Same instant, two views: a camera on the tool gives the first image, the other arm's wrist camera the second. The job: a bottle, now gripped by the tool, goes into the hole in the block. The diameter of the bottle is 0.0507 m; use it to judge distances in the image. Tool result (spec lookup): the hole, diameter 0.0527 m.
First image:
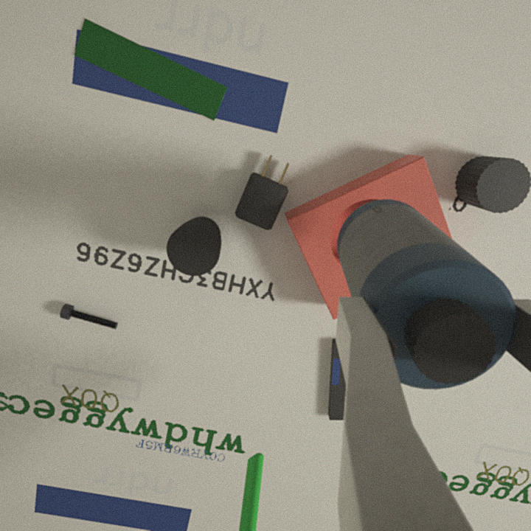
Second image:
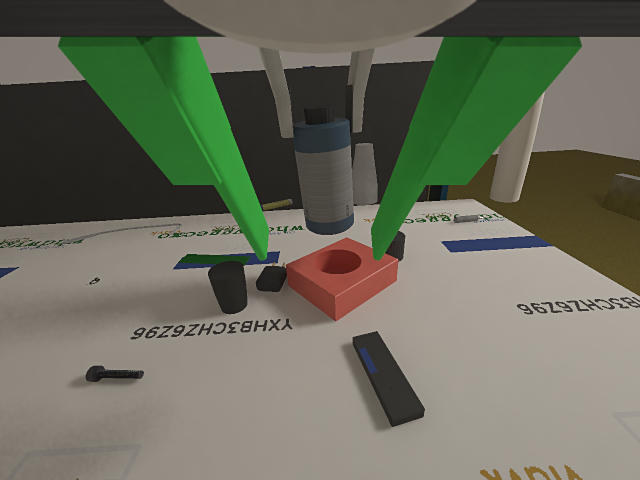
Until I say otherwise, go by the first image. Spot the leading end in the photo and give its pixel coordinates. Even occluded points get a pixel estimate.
(381, 242)
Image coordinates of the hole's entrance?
(370, 238)
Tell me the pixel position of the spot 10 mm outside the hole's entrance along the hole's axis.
(374, 242)
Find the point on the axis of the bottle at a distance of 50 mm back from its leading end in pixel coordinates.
(404, 276)
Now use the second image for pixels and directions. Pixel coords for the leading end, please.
(329, 223)
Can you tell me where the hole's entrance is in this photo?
(337, 260)
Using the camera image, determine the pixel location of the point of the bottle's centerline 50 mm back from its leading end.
(325, 177)
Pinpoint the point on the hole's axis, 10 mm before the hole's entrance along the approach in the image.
(337, 252)
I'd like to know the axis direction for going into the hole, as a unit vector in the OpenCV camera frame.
[0.05, 0.89, 0.45]
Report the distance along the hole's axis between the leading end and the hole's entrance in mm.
41.8 mm
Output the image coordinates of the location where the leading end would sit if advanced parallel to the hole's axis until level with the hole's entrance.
(331, 258)
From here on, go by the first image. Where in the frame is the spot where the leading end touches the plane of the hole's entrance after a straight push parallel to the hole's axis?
(363, 227)
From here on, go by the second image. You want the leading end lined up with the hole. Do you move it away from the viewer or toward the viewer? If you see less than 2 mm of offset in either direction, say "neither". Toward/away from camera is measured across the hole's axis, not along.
toward
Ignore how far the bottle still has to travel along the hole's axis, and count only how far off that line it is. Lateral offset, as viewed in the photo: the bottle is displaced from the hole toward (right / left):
Left
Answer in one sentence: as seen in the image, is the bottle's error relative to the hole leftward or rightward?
Its error is leftward.
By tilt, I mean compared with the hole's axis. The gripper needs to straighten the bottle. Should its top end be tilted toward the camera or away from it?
away
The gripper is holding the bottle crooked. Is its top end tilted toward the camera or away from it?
toward
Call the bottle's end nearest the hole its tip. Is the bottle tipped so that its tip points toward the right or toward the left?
Its tip points toward the right.
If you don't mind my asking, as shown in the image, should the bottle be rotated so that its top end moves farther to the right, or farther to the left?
Its top end should move 2.9° farther to the right.
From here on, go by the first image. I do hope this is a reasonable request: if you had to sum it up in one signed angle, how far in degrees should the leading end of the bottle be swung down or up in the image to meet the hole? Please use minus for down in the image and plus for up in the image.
-3.5°
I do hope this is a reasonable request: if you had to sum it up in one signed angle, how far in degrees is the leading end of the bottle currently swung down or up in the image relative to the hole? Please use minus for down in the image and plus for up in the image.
+3.5°
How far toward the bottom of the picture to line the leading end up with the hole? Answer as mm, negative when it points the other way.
7.7
